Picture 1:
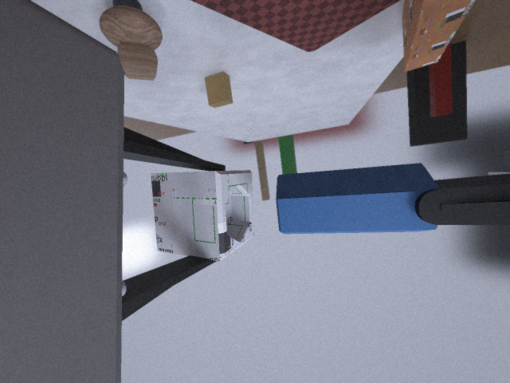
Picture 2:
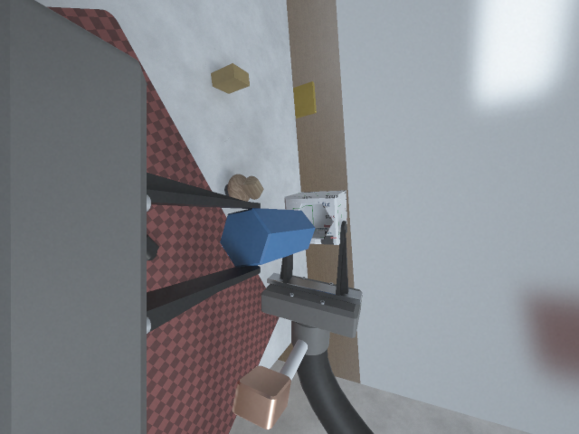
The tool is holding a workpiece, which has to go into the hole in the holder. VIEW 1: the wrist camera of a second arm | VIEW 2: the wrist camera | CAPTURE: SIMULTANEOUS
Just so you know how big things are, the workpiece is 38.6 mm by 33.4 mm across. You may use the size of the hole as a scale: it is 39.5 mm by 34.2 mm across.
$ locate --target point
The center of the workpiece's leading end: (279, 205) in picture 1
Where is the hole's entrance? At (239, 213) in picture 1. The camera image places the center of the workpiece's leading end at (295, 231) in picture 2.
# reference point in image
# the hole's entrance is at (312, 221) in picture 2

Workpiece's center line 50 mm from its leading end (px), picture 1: (369, 201)
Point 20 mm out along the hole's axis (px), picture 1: (267, 215)
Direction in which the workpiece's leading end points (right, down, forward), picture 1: [-0.97, 0.06, 0.23]
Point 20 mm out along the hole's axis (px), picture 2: (306, 225)
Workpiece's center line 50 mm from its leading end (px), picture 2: (265, 235)
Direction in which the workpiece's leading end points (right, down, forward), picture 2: [0.44, 0.00, 0.90]
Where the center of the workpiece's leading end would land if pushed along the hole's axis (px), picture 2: (306, 223)
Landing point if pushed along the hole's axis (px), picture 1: (237, 204)
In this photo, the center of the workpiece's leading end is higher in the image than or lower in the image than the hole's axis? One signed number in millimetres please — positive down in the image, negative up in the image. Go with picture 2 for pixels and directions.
3.2
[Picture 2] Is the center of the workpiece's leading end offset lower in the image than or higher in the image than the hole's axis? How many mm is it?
Lower, 3.2 mm
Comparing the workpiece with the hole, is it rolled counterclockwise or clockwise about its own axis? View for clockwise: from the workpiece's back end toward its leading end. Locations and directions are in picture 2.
Counterclockwise
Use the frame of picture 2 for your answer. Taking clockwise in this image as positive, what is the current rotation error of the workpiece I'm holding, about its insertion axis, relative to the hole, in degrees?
-10°
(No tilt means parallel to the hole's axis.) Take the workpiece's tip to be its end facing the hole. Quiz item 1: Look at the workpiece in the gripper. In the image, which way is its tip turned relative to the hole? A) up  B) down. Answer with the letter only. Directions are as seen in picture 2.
B
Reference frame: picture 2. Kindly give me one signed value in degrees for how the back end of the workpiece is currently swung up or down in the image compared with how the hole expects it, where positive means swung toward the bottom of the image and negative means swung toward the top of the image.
-10°
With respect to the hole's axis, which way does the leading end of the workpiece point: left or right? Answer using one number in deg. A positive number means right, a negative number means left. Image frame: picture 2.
4
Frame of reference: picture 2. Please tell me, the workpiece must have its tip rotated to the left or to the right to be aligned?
To the left.
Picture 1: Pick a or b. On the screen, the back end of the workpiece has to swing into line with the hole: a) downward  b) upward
a
